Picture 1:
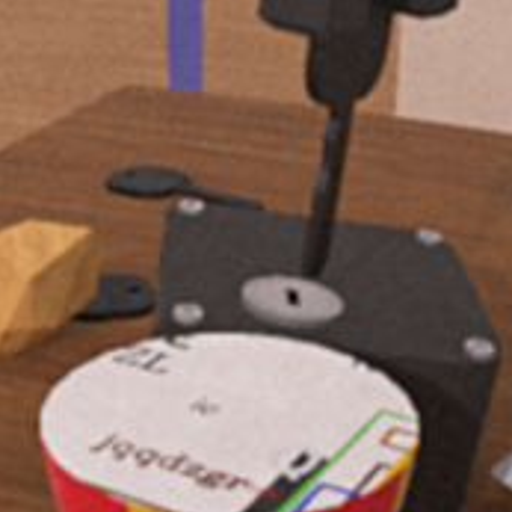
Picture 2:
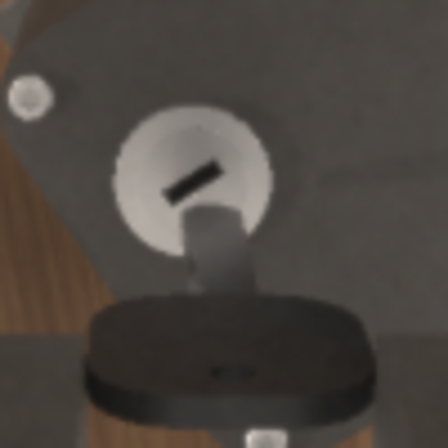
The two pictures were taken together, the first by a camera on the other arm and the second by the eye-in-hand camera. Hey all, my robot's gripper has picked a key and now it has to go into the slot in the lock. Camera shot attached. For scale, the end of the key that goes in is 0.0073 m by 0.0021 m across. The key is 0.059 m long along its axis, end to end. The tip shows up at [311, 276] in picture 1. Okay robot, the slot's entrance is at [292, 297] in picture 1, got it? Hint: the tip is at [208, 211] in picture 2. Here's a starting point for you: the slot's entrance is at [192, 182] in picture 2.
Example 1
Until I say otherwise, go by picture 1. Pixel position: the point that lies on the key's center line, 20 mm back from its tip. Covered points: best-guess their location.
[329, 172]

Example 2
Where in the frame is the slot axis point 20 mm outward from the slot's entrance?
[309, 194]

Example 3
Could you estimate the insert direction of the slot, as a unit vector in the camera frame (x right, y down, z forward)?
[-0.11, 0.85, 0.52]

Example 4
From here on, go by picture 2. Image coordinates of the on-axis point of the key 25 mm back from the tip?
[218, 282]

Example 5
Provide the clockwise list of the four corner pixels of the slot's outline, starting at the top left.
[160, 191], [214, 157], [225, 174], [171, 207]

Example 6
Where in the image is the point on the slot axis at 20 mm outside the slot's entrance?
[198, 233]

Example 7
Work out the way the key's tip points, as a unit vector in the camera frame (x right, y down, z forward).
[0.00, -0.29, 0.96]

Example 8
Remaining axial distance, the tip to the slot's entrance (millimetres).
4.4 mm

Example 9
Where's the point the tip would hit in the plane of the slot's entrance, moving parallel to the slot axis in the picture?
[207, 201]

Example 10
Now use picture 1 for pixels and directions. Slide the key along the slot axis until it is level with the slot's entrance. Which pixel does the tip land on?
[307, 298]

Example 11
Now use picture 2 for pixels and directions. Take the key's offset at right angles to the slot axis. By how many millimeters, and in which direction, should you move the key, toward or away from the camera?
2.5 mm toward the camera

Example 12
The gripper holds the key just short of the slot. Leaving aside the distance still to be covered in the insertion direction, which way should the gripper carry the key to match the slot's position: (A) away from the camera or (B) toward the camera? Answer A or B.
B

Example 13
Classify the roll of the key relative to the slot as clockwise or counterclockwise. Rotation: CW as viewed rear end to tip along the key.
clockwise

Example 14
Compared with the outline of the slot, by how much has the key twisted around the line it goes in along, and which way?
Clockwise, 33°.

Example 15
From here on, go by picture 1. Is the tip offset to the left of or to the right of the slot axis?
right

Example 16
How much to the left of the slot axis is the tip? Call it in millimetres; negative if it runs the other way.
-2.8
